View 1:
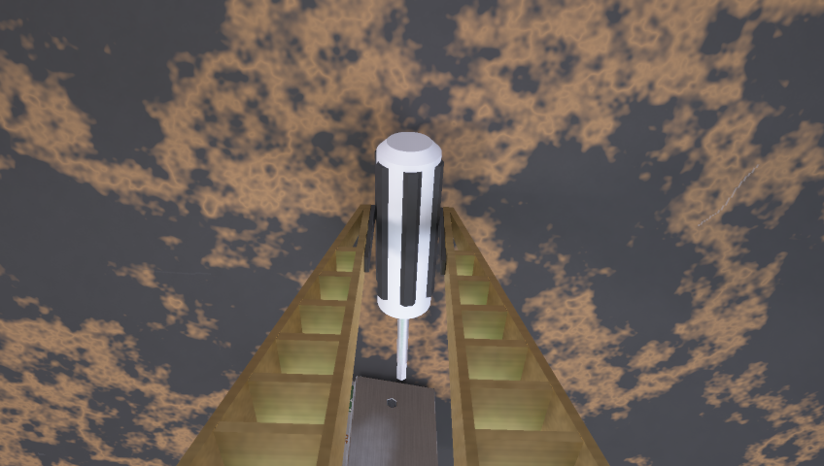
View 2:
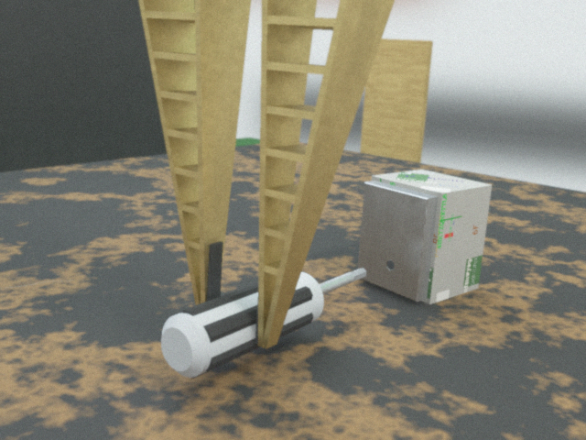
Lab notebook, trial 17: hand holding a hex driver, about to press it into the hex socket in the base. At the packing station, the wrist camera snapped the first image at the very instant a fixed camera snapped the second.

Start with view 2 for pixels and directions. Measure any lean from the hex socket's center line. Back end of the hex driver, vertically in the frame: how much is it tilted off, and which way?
4°, down

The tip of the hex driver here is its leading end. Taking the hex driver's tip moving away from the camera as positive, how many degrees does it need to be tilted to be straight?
-12°

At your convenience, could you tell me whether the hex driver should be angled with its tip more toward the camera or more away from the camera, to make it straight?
Toward

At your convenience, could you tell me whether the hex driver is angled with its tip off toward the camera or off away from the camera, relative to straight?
Away
